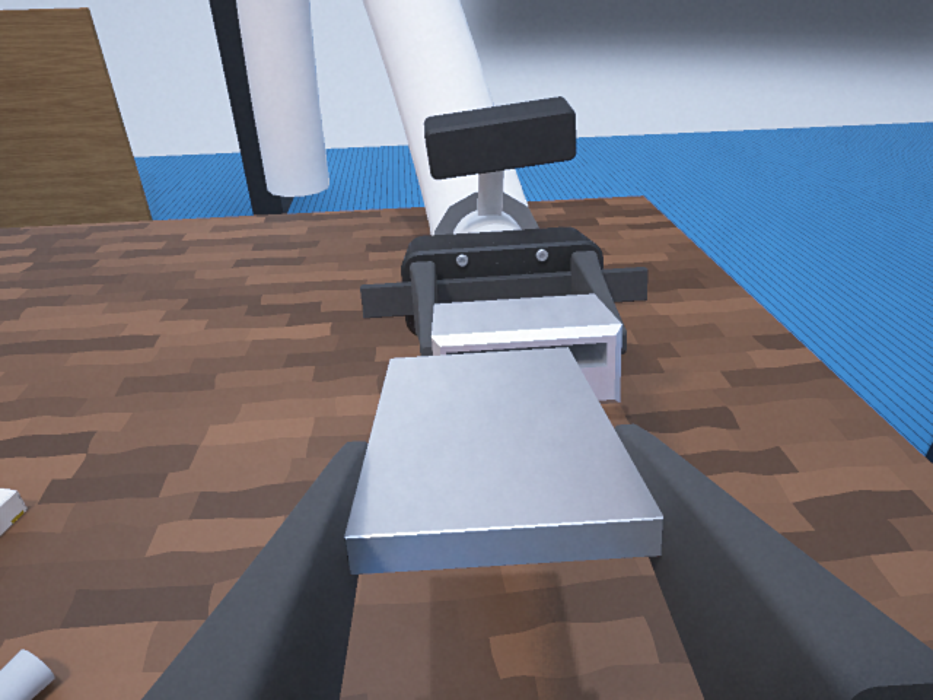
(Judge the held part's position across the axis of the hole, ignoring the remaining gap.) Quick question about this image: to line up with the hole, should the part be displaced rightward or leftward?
It should be displaced rightward.
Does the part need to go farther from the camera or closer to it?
Farther from the camera, by 9 mm.
